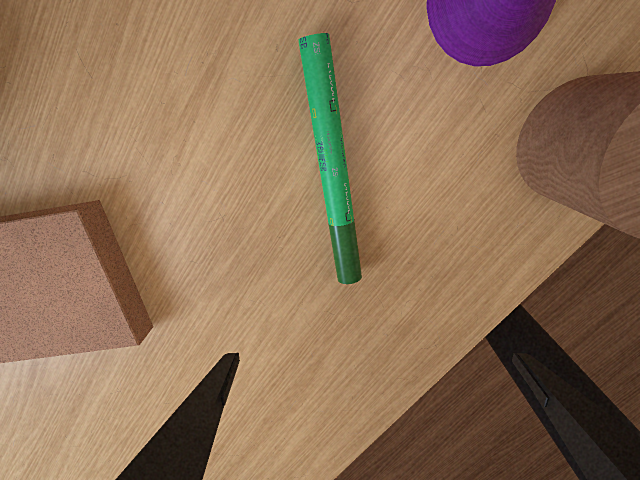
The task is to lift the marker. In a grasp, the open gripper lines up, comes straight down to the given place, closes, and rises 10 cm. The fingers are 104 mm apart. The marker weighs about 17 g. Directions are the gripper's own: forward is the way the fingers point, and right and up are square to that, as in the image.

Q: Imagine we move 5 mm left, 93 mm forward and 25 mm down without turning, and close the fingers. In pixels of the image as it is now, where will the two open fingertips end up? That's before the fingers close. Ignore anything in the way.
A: (268, 289) and (426, 288)

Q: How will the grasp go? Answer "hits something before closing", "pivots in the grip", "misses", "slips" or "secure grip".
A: misses

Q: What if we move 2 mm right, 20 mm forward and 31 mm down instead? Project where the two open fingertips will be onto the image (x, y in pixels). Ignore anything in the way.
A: (260, 379) and (482, 379)

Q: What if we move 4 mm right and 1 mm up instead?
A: (249, 353) and (524, 353)

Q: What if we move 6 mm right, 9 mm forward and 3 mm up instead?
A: (257, 335) and (516, 334)

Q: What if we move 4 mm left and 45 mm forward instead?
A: (251, 295) and (459, 294)

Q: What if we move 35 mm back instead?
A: (211, 439) and (573, 442)

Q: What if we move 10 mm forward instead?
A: (244, 340) and (500, 340)

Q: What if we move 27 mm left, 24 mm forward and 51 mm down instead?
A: (208, 403) and (413, 404)
